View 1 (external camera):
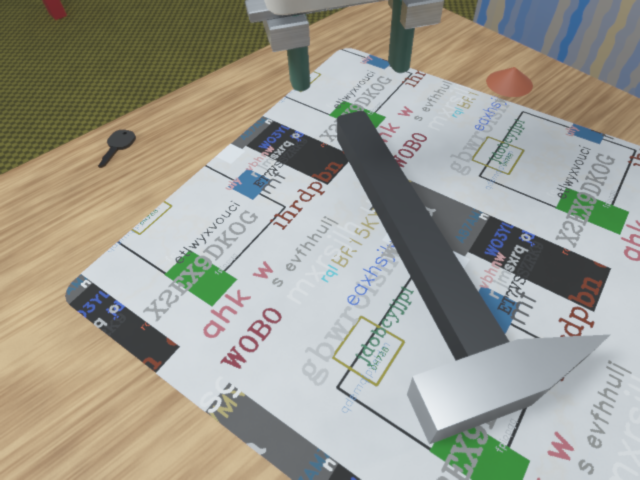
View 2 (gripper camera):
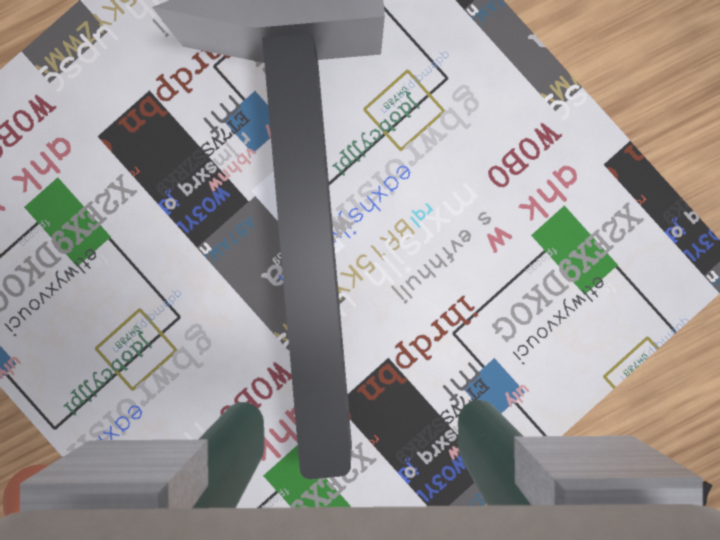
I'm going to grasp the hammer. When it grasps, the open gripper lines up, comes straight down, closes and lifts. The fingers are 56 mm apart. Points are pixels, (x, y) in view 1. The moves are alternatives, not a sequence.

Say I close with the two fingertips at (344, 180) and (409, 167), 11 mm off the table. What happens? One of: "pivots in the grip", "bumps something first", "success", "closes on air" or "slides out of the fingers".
pivots in the grip

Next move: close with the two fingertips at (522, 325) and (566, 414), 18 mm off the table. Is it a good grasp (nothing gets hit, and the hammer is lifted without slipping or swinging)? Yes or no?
No
